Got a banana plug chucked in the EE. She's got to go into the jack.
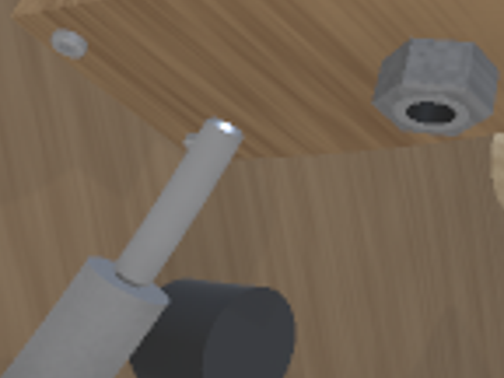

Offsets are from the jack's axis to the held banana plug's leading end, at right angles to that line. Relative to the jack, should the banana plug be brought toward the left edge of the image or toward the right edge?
It should be brought toward the right edge.
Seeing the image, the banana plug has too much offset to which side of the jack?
The left
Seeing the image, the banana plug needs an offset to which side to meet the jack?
The right
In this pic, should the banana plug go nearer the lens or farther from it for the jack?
Nearer
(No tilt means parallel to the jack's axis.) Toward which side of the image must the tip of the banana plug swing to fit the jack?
Left
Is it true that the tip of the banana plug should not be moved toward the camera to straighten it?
Yes
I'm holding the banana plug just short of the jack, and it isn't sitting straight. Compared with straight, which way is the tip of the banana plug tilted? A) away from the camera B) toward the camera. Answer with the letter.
B
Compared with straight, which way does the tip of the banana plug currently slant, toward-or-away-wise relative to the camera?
Toward the camera
